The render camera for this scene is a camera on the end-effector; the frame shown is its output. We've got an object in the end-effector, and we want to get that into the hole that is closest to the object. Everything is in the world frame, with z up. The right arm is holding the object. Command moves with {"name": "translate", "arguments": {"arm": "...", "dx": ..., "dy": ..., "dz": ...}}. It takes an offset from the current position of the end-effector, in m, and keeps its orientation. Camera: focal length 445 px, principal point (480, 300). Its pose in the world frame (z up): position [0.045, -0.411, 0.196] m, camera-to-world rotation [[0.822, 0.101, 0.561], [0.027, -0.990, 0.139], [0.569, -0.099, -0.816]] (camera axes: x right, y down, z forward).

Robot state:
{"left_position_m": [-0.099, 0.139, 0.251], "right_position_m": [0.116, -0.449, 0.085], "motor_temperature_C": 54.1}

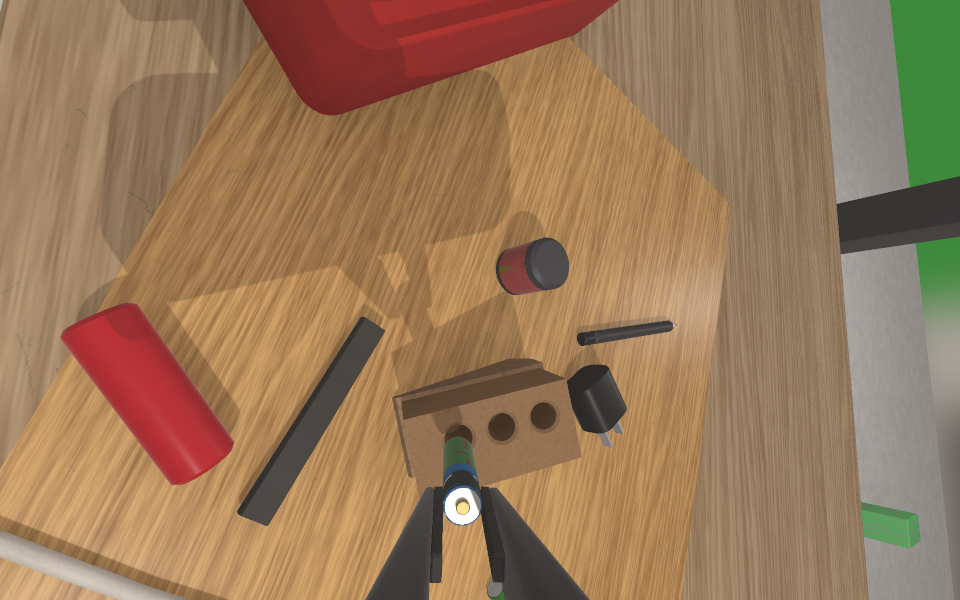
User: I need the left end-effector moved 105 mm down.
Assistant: {"name": "translate", "arguments": {"arm": "left", "dx": 0.000, "dy": 0.000, "dz": -0.105}}

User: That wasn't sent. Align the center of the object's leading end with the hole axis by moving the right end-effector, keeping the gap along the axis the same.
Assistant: {"name": "translate", "arguments": {"arm": "right", "dx": 0.002, "dy": 0.000, "dz": 0.001}}

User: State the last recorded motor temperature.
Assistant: 54.1 C
